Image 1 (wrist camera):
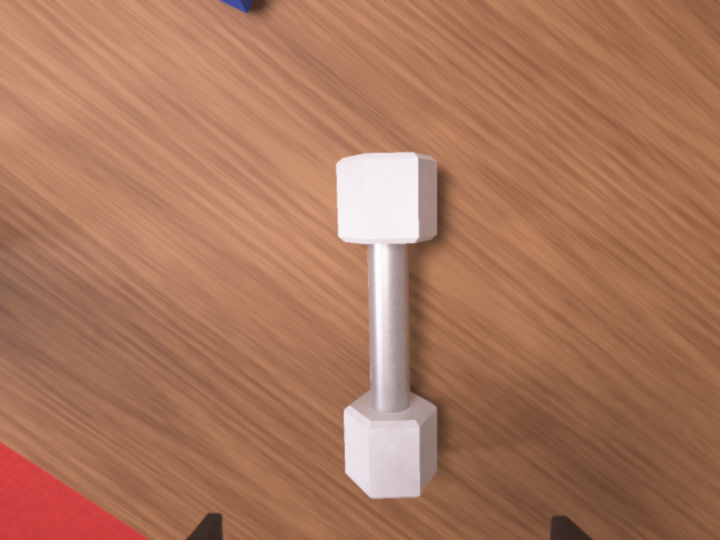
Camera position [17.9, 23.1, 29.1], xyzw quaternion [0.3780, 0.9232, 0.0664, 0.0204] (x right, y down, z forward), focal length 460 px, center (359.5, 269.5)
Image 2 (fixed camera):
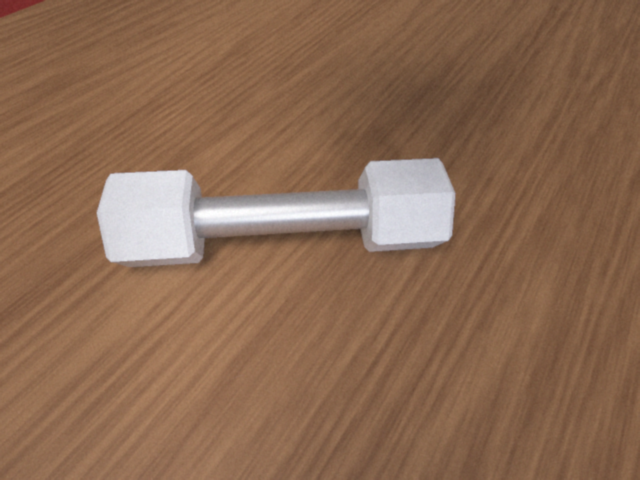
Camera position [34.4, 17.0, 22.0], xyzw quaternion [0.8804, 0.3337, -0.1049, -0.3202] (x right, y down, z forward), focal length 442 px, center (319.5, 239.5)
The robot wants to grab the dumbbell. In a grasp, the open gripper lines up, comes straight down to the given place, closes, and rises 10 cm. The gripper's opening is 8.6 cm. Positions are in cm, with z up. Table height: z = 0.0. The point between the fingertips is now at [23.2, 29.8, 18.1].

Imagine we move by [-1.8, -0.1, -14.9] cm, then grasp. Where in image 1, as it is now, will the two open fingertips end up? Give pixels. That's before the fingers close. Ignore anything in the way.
[316, 328] and [464, 330]

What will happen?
It slips out of the fingers as they lift.

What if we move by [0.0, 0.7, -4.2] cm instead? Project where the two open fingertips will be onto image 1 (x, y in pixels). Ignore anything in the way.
[270, 460] and [513, 463]

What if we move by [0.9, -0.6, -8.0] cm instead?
[250, 405] and [448, 407]

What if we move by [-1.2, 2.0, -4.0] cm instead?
[321, 465] and [565, 467]

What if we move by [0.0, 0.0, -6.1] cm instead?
[266, 422] and [485, 424]

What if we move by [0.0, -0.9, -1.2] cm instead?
[211, 480] and [511, 482]
